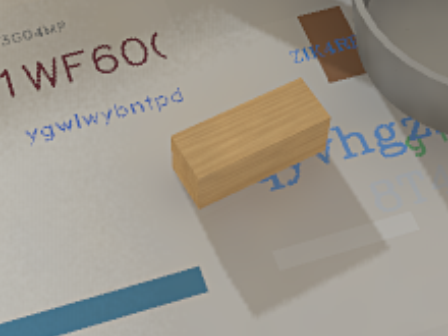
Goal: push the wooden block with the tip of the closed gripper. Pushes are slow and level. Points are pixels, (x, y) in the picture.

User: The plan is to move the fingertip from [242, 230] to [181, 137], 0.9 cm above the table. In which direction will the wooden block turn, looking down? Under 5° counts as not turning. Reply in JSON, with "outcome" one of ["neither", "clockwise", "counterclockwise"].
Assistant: {"outcome": "clockwise"}
